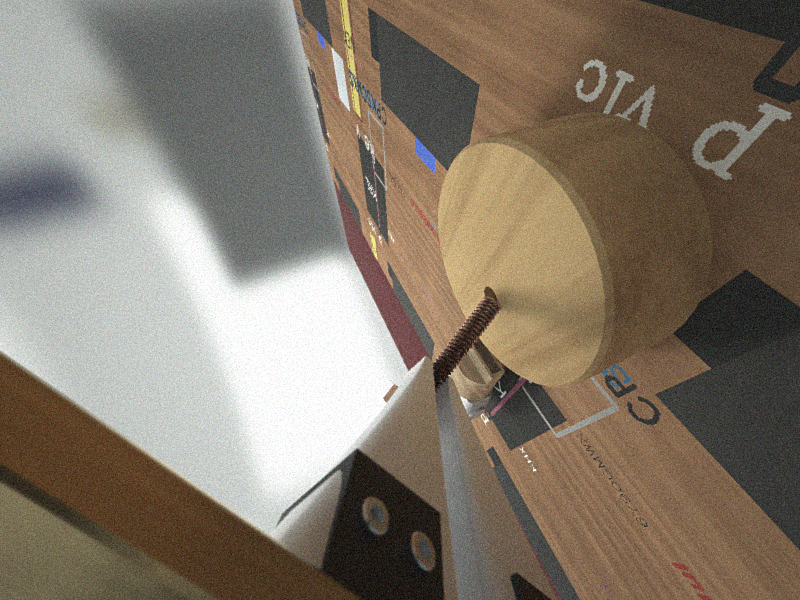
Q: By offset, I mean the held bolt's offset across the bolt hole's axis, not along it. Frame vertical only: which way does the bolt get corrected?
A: Toward the top

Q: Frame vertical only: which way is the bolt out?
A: Toward the bottom

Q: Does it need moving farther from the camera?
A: Yes.

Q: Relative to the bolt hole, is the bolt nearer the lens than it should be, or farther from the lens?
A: Nearer

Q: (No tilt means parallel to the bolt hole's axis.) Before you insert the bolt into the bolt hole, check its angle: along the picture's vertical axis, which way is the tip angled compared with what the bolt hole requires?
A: Up
